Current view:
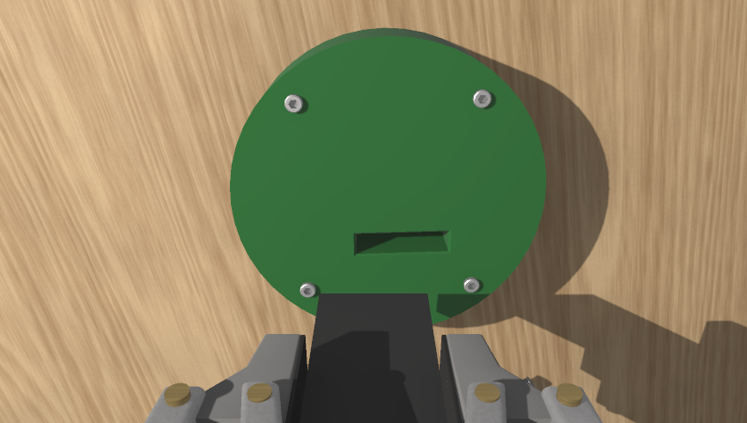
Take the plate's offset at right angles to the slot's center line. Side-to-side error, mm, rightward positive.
-10.5 mm
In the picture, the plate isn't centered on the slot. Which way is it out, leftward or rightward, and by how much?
Leftward, 10.5 mm
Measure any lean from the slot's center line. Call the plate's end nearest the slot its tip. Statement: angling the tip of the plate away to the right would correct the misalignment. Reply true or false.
false
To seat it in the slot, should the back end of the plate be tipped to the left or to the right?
right
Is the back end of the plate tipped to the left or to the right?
left
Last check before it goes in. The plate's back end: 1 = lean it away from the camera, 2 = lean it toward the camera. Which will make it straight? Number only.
2
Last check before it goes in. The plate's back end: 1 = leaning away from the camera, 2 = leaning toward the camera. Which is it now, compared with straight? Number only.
1
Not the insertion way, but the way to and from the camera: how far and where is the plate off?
3.0 mm too far from the camera
